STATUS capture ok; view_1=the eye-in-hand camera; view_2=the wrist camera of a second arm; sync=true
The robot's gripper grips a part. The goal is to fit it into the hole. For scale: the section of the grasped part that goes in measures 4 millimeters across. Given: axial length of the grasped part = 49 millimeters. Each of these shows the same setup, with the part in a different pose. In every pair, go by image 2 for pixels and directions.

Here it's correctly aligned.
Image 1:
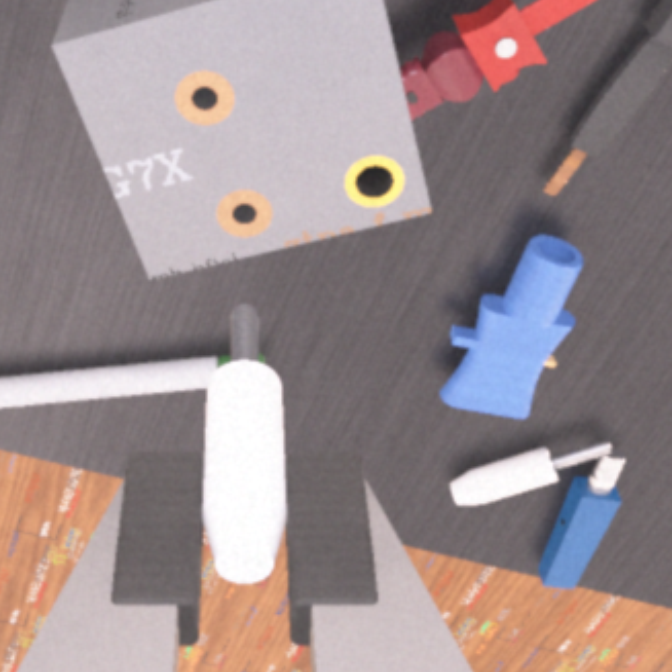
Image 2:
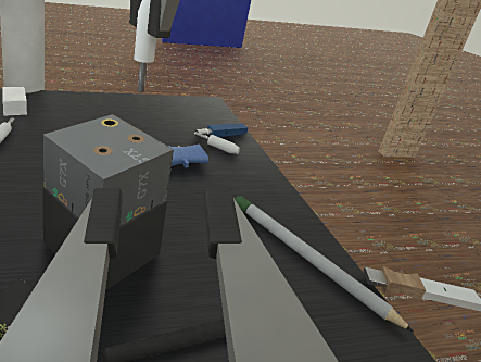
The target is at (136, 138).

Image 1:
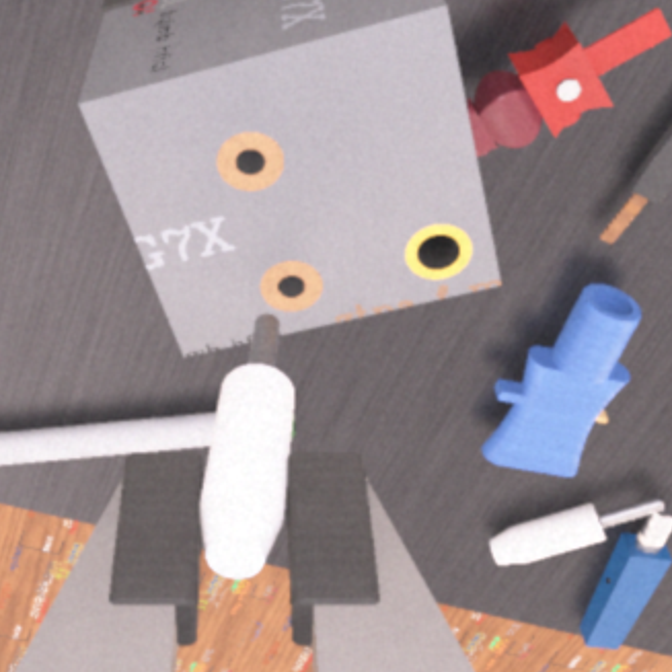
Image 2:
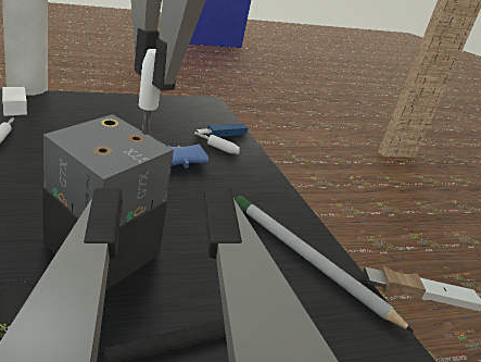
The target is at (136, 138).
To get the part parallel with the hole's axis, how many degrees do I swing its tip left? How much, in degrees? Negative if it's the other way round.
0
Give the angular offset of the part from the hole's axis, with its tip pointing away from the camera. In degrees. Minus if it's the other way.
6
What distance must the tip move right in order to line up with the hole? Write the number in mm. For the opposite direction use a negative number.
-5
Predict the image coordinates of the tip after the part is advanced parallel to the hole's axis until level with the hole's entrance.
(144, 140)
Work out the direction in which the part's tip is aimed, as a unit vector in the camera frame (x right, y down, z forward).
[-0.11, 0.85, 0.51]

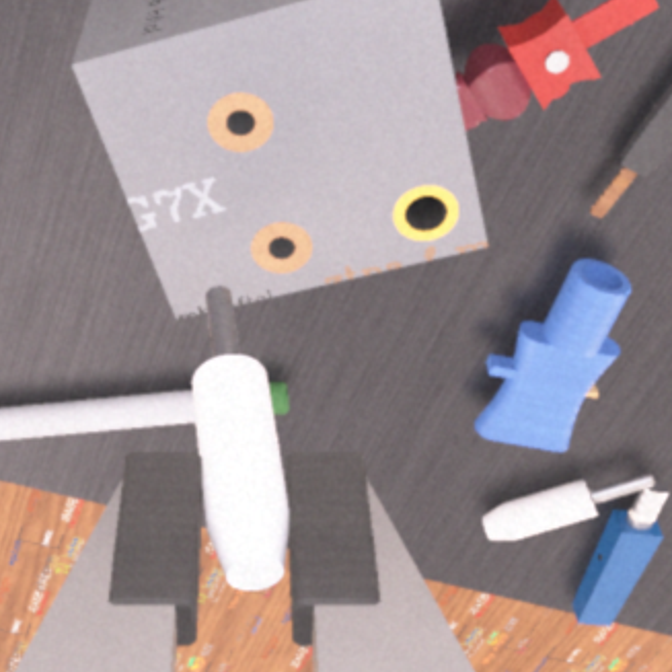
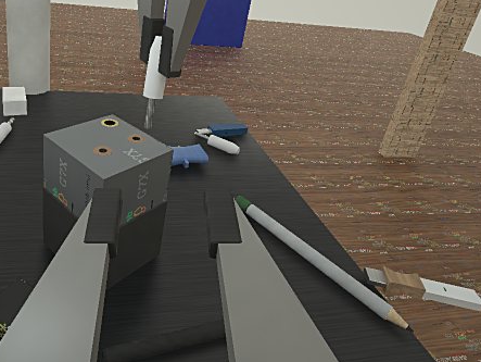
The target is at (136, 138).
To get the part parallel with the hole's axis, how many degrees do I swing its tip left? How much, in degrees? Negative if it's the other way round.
-3
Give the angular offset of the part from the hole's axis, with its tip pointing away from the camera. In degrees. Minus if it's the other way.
-9
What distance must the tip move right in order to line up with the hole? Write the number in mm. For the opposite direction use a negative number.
-6
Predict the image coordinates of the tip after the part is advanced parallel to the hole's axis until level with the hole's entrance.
(145, 146)
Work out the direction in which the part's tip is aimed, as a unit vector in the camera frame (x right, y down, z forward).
[-0.17, 0.95, 0.26]
